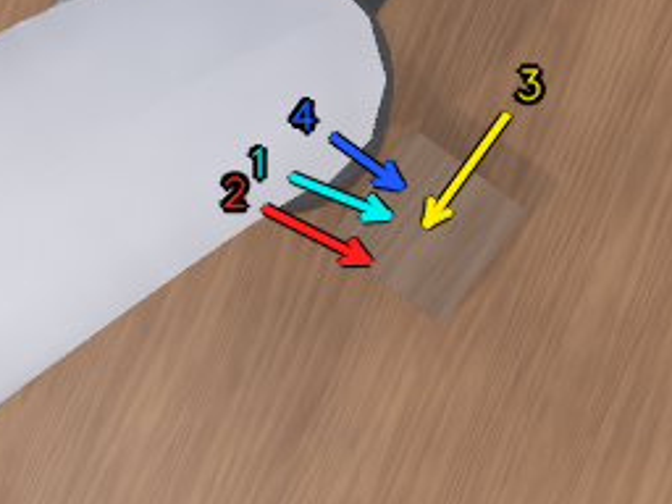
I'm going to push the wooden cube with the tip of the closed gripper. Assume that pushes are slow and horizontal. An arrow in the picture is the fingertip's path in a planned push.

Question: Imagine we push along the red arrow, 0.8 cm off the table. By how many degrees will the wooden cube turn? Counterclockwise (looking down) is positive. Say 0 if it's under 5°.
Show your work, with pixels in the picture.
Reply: The push goes from [266, 209] to [366, 260].
In the picture, it goes mostly right.
The center of mass is at [425, 227].
The push's line passes below the center of mass.
Pushing right, below the center of mass, turns it counterclockwise.
Answer: 15
